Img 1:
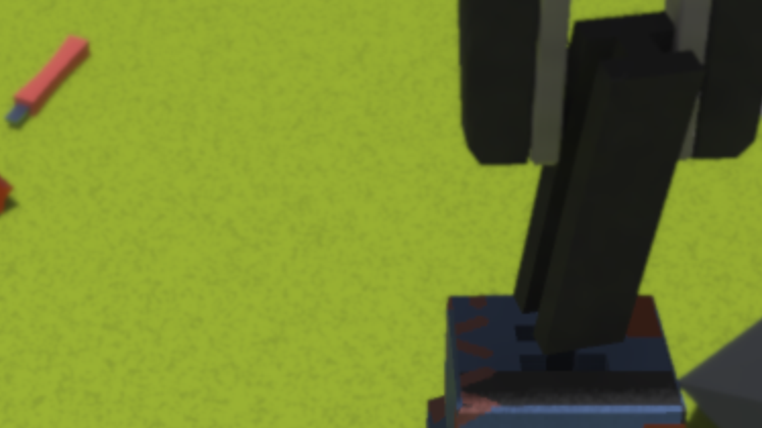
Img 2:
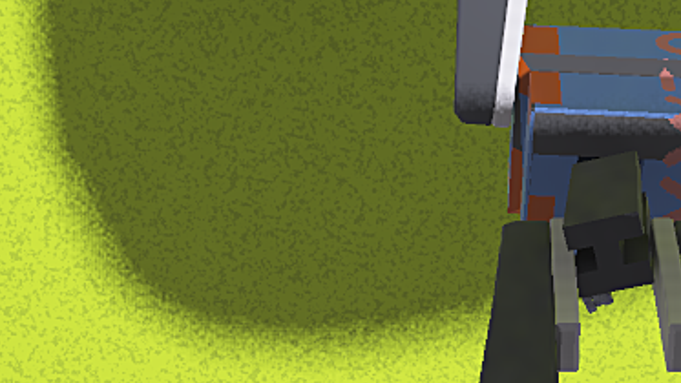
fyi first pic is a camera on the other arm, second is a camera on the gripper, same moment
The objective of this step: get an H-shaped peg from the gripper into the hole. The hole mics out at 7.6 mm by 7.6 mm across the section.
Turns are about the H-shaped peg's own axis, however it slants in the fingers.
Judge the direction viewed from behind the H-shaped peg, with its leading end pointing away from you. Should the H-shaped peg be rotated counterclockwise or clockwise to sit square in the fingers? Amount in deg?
clockwise, 14°
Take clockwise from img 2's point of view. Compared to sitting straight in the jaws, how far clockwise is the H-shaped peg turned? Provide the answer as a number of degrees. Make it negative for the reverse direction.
-14
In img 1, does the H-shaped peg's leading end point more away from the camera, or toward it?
away
